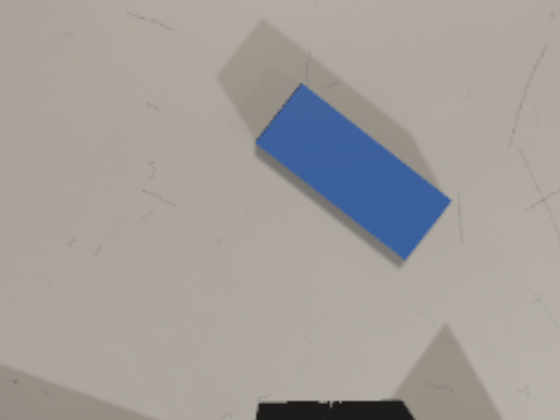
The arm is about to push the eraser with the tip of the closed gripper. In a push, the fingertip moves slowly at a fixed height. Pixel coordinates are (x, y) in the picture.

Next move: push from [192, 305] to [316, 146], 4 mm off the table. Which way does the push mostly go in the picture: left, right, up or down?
up

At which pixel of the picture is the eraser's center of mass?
[351, 170]

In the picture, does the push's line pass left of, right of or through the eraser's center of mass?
Left of it

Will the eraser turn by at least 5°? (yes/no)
yes
